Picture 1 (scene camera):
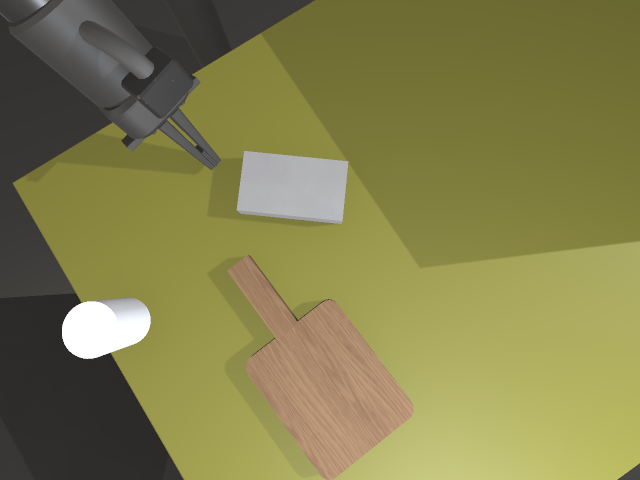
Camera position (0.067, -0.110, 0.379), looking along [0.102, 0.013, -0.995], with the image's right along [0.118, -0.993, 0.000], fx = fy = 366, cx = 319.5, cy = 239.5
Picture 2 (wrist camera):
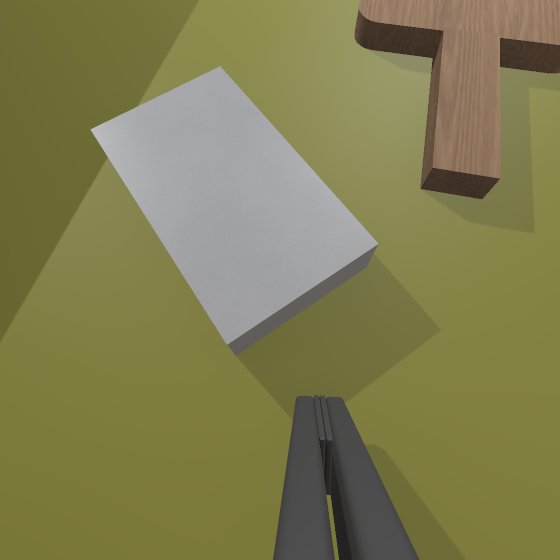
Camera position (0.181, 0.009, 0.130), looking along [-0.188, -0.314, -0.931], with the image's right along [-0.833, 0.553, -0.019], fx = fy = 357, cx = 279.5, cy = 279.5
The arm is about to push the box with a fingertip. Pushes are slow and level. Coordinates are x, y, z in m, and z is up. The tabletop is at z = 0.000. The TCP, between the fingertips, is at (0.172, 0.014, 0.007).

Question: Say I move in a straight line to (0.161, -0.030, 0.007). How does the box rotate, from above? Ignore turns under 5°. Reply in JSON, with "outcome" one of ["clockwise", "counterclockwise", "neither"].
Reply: {"outcome": "neither"}

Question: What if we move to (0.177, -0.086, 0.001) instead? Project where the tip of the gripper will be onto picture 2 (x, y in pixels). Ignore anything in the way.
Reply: (169, 213)

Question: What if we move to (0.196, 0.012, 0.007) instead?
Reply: (253, 457)
